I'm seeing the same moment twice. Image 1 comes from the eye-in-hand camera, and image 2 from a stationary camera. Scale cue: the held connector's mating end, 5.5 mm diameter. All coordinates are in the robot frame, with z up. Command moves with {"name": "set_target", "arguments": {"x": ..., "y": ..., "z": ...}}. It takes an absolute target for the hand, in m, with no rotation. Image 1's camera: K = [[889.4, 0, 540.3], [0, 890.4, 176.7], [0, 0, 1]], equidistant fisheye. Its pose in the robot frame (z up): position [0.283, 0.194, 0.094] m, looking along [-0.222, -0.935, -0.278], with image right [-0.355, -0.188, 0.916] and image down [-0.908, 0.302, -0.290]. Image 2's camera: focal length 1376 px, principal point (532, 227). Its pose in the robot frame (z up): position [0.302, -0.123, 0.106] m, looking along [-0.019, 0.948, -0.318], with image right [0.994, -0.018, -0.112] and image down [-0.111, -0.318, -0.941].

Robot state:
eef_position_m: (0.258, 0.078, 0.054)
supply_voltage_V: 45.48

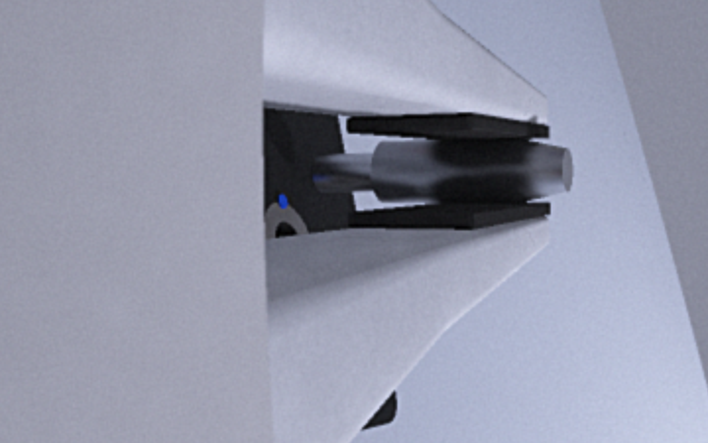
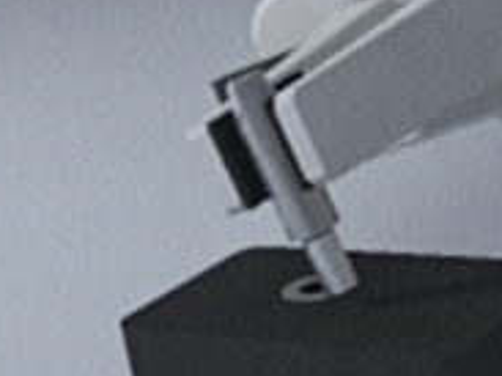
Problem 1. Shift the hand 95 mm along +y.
{"name": "set_target", "arguments": {"x": 0.258, "y": 0.173, "z": 0.054}}

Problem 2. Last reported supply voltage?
45.48 V
